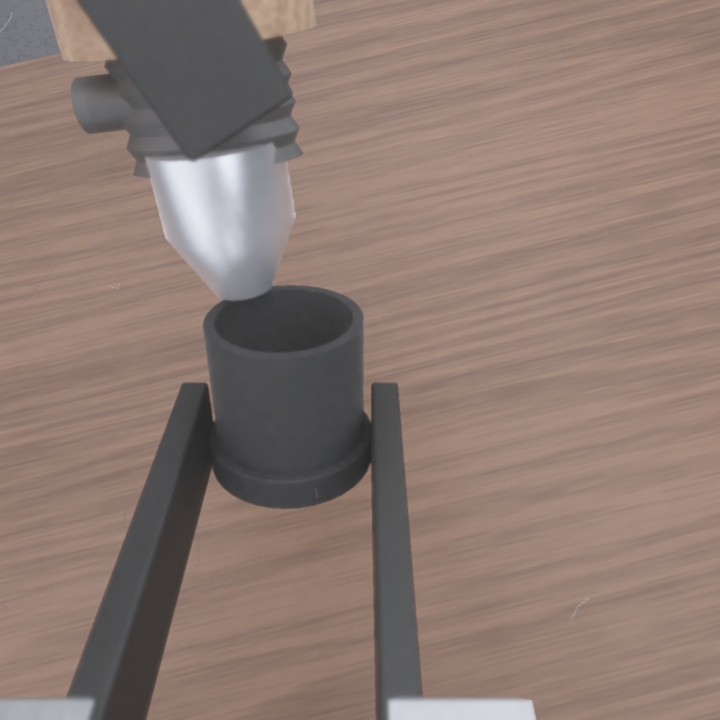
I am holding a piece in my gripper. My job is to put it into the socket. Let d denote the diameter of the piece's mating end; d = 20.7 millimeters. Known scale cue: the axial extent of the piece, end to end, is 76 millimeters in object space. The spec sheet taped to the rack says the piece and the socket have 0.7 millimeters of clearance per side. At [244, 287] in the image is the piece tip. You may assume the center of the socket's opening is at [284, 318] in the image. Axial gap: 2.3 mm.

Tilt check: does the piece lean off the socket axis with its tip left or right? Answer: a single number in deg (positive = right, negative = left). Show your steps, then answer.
Tip at [244, 287]
20 mm back along its center line: [219, 167]
If it were straight, that would be at [233, 167]
The difference has a component of 14.0 px left
At about 6.66 px/mm, that's 14.0 / 6.66 = 2.1 mm
Its back end leans asin(2.1 / 20) = 6° that way, so its tip points right
So: +6
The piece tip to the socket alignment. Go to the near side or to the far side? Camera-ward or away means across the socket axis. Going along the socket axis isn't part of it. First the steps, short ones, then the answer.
Tip at [244, 287], socket at [284, 318]
Gap along the axis ≈ 2.3 mm
Pushed straight in, it lands at [245, 300]
Its miss has a component of 20.2 px to the far side
Scale that way ≈ 2.69 px/mm
Offset = 20.2 / 2.69 = 7.5 mm
So: Near side
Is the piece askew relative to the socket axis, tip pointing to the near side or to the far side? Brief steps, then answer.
Tip at [244, 287]
20 mm back along its center line: [219, 167]
If it were straight, that would be at [233, 167]
The difference has a component of 1.2 px to the far side
At about 1.76 px/mm, that's 1.2 / 1.76 = 0.7 mm
Its back end leans asin(0.7 / 20) = 2° that way, so its tip points to the near side
So: Near side
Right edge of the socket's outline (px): [352, 313]
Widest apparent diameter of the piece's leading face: 58 px
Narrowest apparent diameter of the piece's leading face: 22 px
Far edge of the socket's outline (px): [280, 289]
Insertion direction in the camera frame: [0.00, 0.86, 0.51]
